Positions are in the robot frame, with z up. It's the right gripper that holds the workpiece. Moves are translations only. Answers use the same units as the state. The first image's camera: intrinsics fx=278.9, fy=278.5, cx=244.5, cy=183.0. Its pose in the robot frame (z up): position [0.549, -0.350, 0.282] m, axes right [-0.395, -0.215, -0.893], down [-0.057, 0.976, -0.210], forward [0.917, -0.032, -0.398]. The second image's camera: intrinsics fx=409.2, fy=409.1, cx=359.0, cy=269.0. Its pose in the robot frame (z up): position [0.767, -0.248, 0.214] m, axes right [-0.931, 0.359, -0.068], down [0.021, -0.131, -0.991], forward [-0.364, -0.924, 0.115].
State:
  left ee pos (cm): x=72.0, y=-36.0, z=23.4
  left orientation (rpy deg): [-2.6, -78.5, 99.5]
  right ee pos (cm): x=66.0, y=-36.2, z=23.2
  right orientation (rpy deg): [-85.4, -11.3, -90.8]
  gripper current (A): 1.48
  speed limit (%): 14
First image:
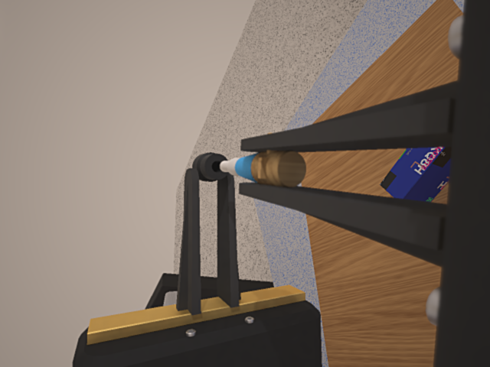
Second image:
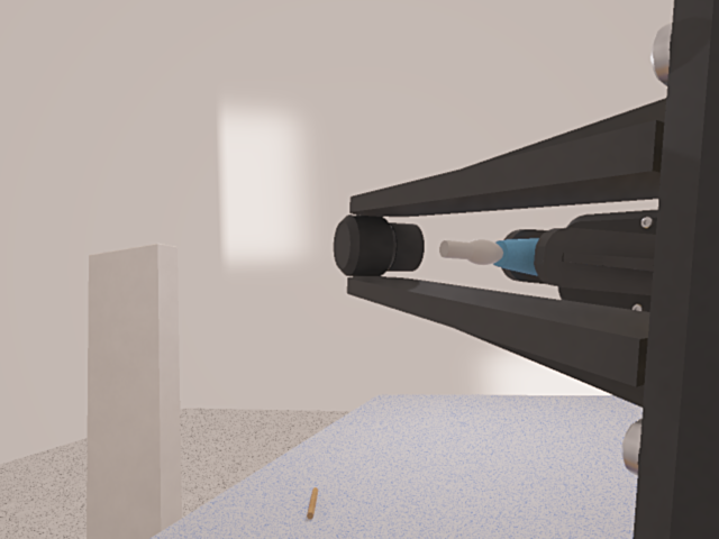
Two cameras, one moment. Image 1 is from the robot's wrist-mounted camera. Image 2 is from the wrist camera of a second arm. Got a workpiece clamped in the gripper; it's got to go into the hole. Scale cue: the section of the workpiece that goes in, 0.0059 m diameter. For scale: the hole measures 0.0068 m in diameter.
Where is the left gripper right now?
x=72.0, y=-36.0, z=23.4
